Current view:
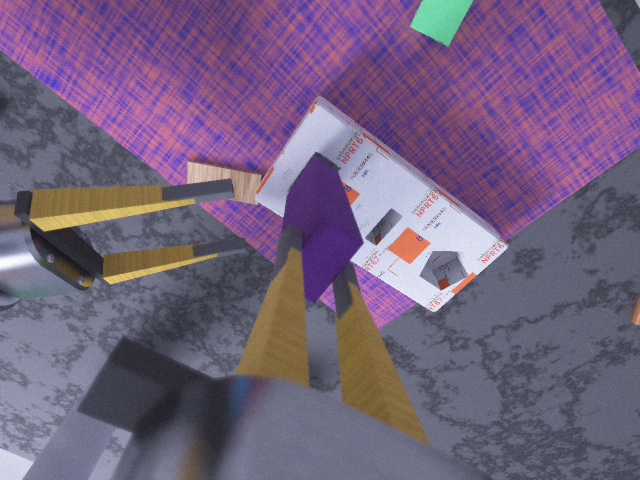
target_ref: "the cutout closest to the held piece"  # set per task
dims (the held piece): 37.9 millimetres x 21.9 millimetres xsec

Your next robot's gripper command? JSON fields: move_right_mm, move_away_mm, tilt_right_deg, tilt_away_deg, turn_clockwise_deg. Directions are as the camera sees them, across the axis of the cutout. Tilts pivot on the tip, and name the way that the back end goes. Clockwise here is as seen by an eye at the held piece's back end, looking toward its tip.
{"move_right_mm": 0.9, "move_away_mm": -1.8, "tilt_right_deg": -3, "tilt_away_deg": 5, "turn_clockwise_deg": 0}
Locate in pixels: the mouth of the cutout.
[313, 180]
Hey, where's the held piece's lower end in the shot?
[312, 183]
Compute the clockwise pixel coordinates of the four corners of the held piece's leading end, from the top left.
[314, 157], [335, 171], [309, 208], [288, 194]
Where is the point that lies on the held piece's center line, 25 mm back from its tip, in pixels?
[312, 192]
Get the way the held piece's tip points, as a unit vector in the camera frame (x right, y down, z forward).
[-0.04, -0.41, 0.91]
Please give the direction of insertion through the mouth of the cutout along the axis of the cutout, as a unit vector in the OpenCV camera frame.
[0.03, -0.49, 0.87]
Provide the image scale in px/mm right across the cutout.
1.3
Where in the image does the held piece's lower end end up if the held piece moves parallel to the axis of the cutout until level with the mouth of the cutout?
[312, 182]
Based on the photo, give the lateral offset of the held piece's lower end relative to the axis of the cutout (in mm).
2.0
